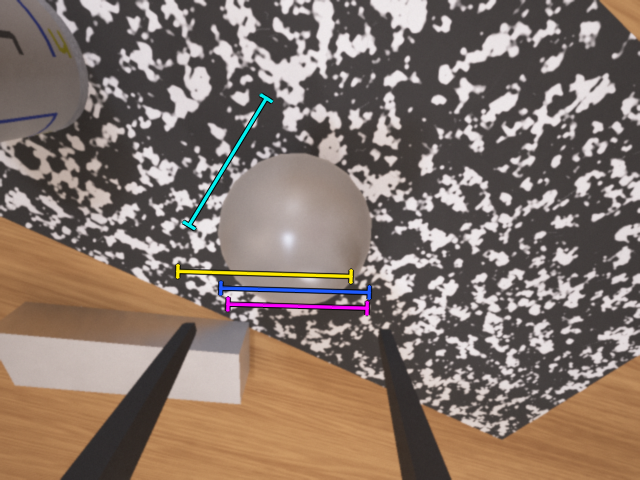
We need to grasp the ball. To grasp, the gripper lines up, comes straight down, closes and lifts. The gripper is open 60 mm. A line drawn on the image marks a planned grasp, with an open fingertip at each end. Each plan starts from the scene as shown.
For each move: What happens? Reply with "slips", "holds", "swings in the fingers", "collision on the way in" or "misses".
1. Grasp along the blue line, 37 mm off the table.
slips
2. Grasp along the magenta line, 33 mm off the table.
misses
